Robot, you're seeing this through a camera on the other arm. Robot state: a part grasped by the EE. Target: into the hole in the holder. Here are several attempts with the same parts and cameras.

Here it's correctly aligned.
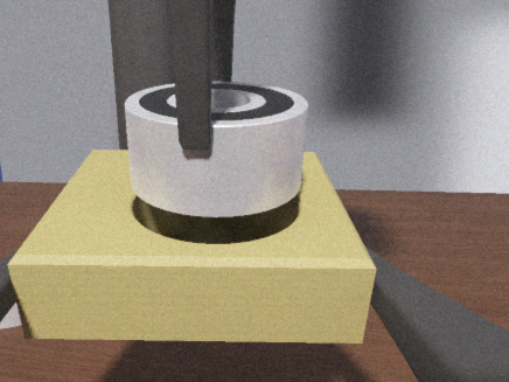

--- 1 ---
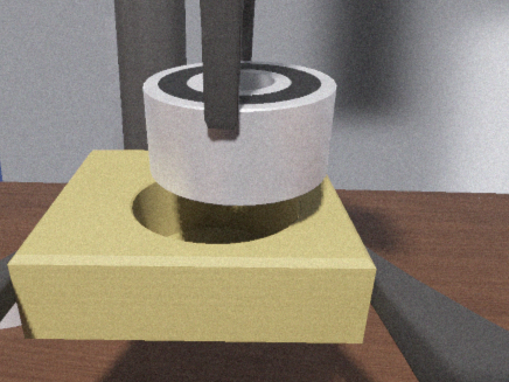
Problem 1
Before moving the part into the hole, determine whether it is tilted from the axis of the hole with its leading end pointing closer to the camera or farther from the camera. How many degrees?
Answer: Farther, 3°
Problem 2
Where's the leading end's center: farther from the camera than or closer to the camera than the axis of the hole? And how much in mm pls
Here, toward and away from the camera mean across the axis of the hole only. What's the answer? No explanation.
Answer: Closer, 2.2 mm
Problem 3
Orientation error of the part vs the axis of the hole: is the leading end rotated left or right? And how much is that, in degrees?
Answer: Right, 1°
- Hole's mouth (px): [215, 200]
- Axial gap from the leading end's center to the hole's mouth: 10.2 mm

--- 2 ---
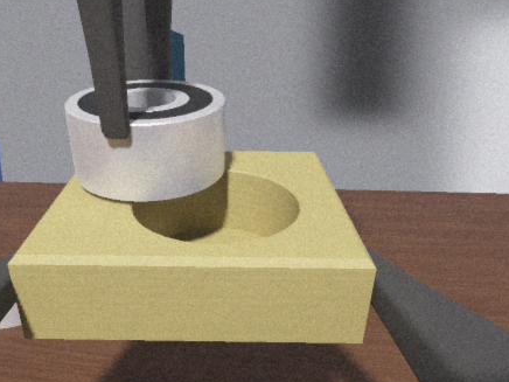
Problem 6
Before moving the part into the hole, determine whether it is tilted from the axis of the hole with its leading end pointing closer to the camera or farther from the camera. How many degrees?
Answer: Farther, 2°
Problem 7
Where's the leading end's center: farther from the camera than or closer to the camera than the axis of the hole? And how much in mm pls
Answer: Farther, 16.5 mm
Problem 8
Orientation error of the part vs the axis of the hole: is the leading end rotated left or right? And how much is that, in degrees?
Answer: Right, 1°
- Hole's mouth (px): [215, 200]
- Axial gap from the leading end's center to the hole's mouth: 2.3 mm

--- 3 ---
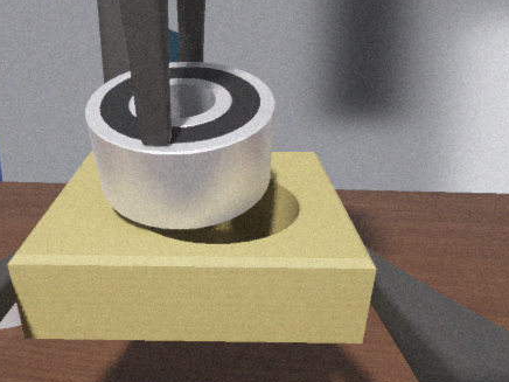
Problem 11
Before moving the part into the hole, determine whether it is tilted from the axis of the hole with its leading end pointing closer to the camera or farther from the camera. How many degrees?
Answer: Farther, 14°
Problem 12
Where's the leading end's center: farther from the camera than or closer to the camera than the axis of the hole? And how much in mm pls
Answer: Farther, 0.9 mm
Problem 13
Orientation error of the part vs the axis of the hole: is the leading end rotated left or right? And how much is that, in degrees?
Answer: Right, 2°
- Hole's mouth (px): [215, 200]
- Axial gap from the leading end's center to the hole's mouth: 6.9 mm
